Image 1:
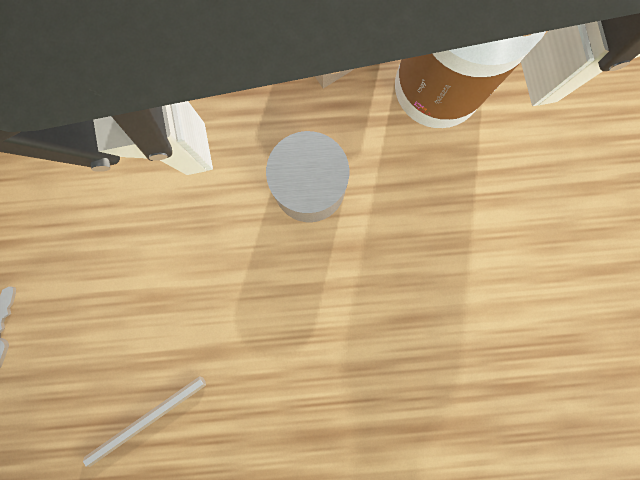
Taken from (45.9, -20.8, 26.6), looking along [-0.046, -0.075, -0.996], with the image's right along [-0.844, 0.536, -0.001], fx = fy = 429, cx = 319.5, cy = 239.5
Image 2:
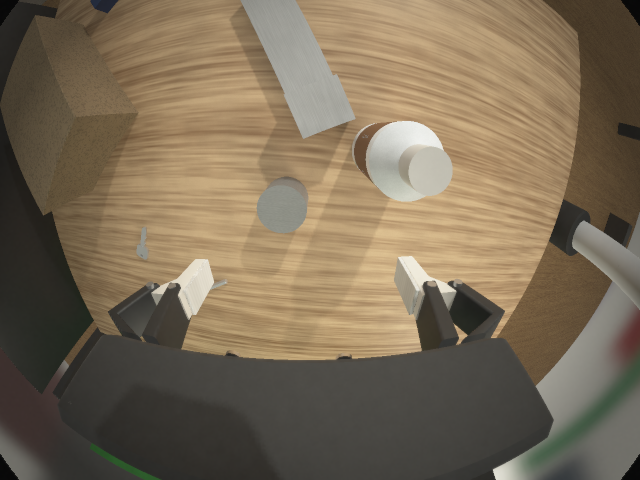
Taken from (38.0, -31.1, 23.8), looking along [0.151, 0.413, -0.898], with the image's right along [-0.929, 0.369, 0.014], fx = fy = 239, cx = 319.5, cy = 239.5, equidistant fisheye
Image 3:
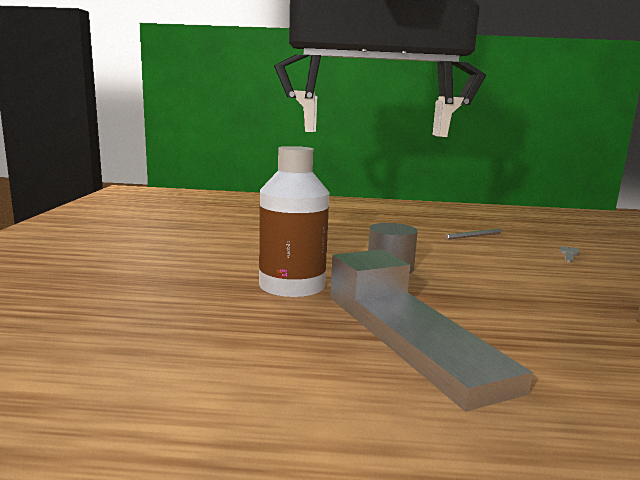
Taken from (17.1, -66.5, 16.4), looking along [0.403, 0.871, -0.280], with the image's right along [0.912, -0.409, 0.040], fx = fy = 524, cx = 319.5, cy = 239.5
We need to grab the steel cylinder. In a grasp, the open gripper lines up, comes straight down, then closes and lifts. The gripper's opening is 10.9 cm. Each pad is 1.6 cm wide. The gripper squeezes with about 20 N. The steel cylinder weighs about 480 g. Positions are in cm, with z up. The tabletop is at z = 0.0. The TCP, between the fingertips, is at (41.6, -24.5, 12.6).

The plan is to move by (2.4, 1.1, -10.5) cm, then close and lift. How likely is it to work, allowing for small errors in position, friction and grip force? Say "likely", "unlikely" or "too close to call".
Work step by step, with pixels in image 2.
Open fingertips: (237, 229) and (344, 227)
Their height above the table: 2.1 cm
Way in: clear.
The fingers overlap it by 1.8 cm from their tips.
They meet a corner or a slope.
That's too steep for friction to hold.
Answer: unlikely

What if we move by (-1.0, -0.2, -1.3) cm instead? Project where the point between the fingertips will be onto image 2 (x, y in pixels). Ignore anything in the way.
(316, 250)

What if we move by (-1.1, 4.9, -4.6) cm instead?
(340, 281)

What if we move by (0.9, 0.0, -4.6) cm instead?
(293, 240)

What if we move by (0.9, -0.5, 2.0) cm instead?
(279, 291)

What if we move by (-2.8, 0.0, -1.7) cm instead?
(344, 241)

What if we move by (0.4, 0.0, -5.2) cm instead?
(300, 234)

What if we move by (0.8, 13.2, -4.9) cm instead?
(348, 344)

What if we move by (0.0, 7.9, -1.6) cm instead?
(342, 335)
